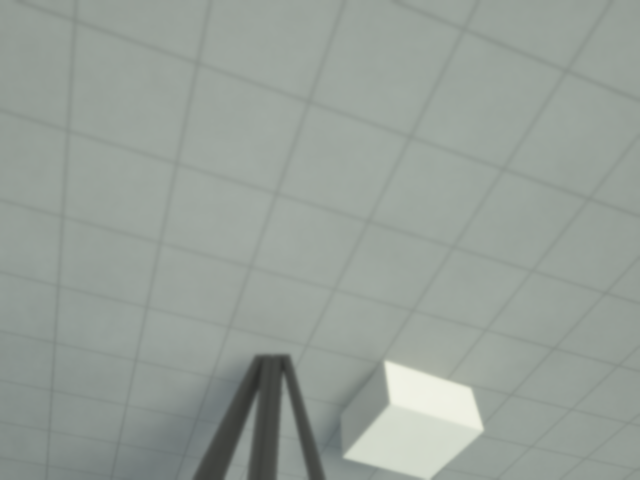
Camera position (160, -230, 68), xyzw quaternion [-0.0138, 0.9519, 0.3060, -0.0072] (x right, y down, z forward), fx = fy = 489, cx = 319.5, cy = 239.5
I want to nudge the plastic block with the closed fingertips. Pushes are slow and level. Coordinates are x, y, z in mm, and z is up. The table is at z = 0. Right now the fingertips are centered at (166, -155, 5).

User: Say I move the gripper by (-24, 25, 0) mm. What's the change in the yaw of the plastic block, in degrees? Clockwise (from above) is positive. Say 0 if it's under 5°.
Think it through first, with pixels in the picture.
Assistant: The push goes from (273, 362) to (382, 438).
In the picture, it goes mostly right.
The center of mass is at (407, 422).
The push's line passes below the center of mass.
Pushing right, below the center of mass, turns it counterclockwise.
Answer: -40
